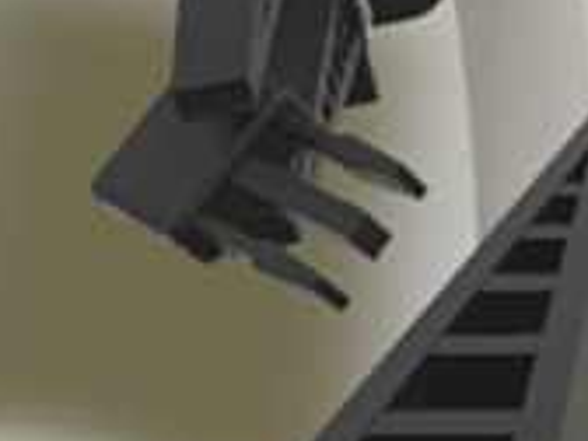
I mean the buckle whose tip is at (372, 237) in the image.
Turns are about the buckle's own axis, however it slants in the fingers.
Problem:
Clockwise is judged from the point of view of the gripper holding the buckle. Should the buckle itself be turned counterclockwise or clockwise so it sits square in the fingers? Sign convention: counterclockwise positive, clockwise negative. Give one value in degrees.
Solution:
+28
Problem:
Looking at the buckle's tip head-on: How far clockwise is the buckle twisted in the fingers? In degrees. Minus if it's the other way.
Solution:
-28
